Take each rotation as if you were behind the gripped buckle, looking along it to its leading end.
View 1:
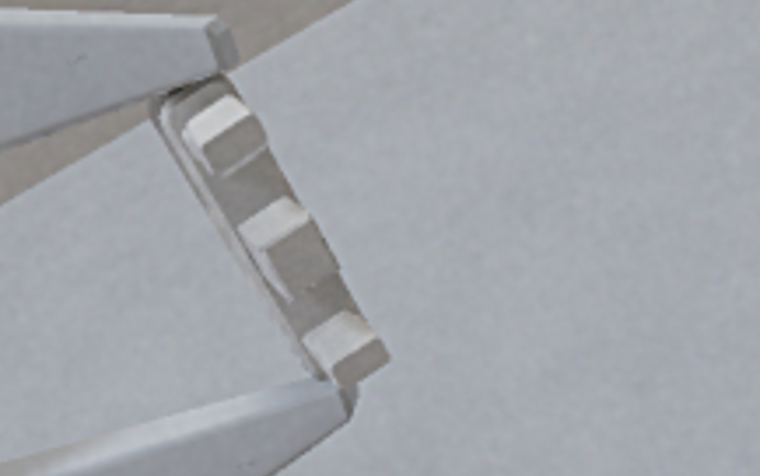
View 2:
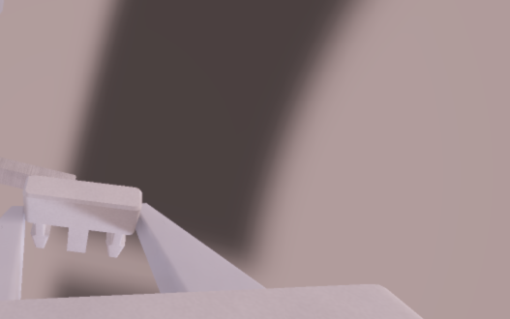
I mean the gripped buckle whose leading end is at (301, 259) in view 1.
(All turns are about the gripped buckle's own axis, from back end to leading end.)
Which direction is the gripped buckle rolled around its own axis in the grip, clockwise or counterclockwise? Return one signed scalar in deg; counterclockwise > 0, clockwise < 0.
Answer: -10
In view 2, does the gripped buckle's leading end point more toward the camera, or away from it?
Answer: away
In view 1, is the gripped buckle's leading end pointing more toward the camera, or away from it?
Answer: toward
